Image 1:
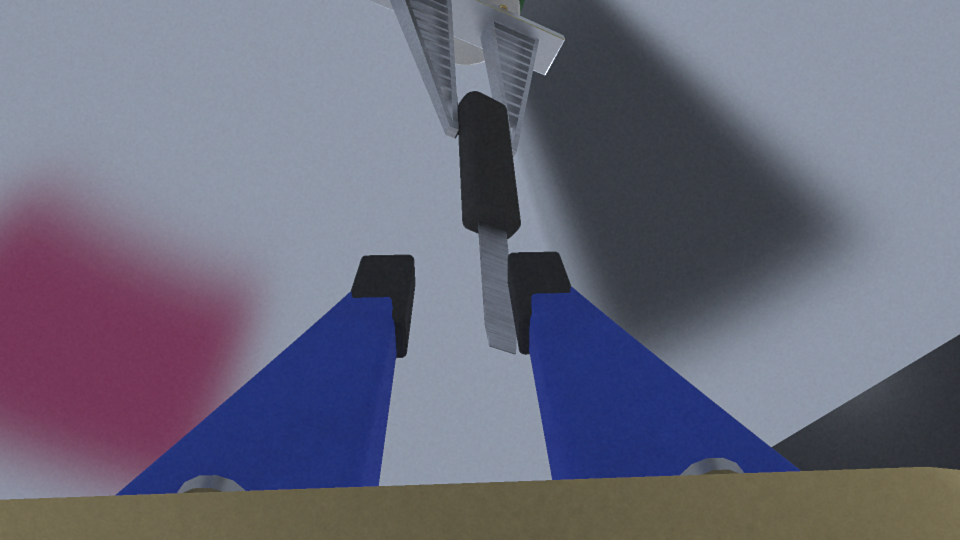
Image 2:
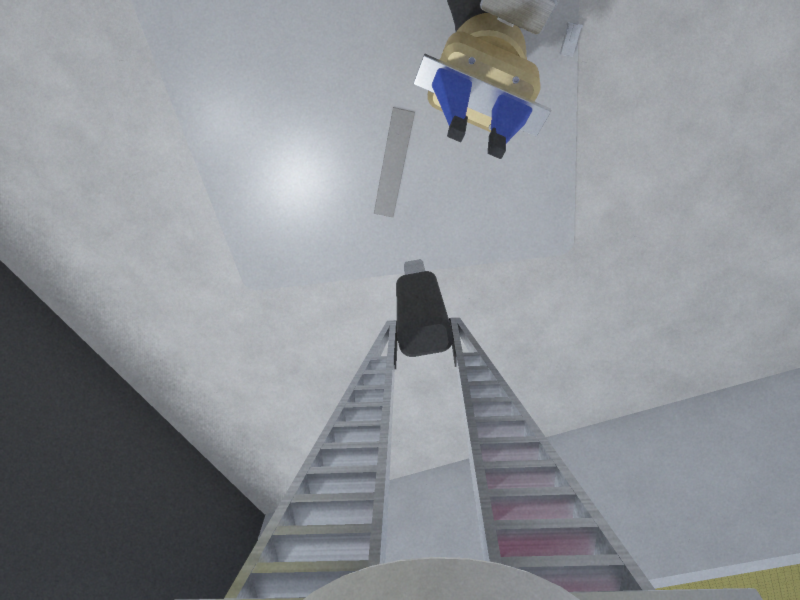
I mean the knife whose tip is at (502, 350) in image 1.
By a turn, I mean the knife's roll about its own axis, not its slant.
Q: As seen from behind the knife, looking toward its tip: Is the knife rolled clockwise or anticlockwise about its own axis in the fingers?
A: anticlockwise
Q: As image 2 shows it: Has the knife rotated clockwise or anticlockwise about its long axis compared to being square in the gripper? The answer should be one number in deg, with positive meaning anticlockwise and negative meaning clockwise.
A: +7
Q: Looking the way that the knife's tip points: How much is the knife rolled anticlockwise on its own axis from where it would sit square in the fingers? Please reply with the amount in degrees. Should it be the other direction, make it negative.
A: +7
